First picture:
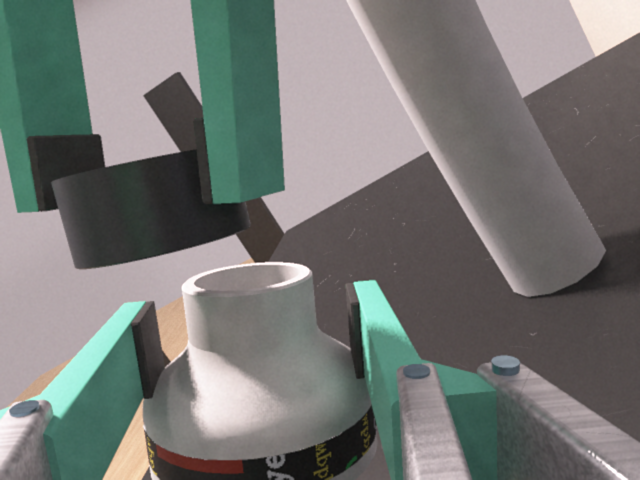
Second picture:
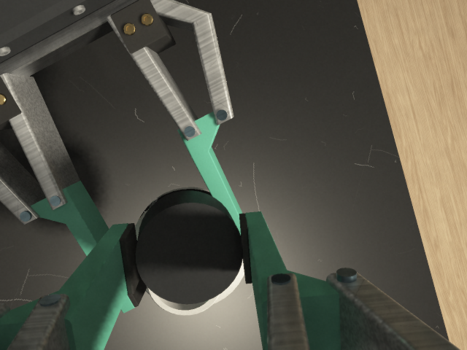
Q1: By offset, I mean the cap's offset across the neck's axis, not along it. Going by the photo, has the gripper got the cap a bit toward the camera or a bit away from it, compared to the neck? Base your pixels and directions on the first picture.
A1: A bit toward the camera, 19.0 mm.

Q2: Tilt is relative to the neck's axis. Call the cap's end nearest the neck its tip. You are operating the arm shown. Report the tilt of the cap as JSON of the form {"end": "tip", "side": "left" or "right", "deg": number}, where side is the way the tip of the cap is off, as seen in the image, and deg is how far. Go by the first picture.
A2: {"end": "tip", "side": "right", "deg": 7}

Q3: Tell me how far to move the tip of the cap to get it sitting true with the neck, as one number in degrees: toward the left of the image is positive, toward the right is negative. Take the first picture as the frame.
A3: 7°

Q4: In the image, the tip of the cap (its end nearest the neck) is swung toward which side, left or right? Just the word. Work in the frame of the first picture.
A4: right

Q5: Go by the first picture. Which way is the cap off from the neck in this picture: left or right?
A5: left

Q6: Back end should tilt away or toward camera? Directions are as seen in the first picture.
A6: toward

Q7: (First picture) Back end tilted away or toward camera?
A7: away

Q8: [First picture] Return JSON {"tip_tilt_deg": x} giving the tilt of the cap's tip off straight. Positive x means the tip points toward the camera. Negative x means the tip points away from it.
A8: {"tip_tilt_deg": 3}
